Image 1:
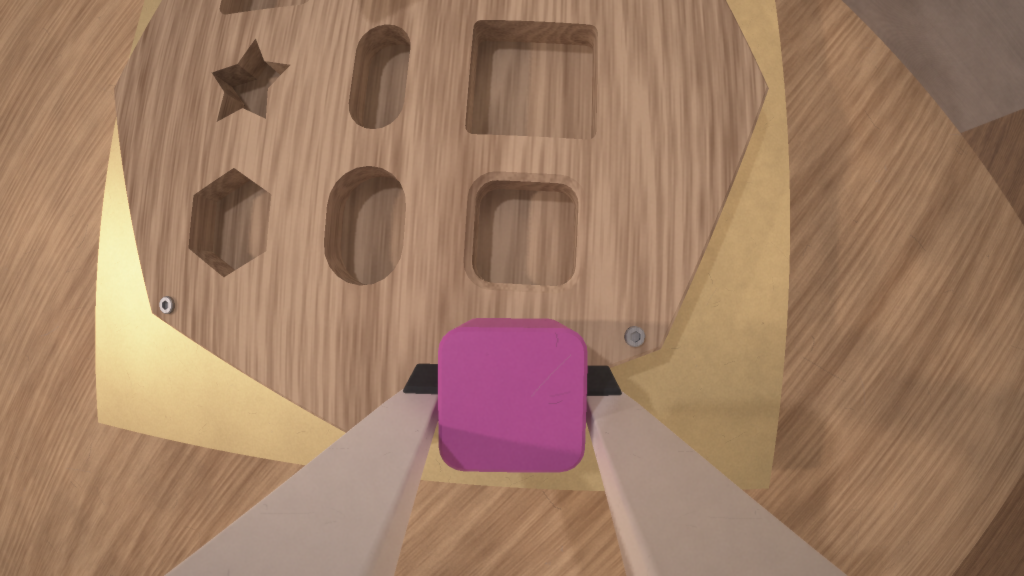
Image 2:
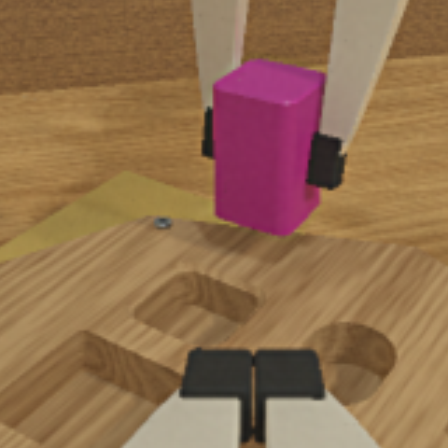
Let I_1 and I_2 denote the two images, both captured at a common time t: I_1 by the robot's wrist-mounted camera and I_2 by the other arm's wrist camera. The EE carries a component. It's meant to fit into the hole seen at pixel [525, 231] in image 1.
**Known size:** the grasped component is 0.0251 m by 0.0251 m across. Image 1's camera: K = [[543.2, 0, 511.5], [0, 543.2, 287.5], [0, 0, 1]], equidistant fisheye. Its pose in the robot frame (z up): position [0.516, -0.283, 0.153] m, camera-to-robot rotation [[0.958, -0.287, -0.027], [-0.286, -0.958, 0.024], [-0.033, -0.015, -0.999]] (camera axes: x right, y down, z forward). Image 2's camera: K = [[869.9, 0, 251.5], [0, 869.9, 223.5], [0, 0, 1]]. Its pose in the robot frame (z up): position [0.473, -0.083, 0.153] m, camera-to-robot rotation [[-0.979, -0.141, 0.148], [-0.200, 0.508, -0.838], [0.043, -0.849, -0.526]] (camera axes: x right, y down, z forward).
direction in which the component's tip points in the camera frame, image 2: [-0.02, 0.86, 0.51]

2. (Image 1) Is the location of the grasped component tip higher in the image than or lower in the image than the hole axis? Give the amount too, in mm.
lower, 35 mm
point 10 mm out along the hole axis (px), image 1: (525, 226)
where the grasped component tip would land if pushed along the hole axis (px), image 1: (514, 363)
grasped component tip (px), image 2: (267, 209)
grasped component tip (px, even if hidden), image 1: (512, 370)

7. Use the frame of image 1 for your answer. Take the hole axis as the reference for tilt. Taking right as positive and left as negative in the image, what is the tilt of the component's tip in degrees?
-2°

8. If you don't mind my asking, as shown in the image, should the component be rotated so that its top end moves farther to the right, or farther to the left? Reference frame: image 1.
Its top end should move 2° farther to the left.
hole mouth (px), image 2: (196, 301)
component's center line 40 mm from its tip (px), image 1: (512, 402)
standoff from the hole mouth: 12 mm
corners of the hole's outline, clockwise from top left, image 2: (123, 309), (184, 260), (266, 293), (210, 347)

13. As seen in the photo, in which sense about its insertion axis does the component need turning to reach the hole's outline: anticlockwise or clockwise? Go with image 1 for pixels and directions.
clockwise

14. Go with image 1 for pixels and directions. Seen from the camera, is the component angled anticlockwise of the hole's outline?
Yes
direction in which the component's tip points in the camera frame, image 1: [0.00, 0.02, 1.00]
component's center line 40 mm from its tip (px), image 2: (271, 80)
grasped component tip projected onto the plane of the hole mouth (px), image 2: (265, 244)

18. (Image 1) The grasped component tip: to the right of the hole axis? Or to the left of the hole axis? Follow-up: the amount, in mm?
left, 3 mm

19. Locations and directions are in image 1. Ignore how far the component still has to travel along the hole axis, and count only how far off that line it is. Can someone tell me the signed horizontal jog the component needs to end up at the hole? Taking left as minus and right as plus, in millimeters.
+3 mm
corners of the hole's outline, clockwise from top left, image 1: (476, 177), (580, 182), (575, 286), (469, 281)
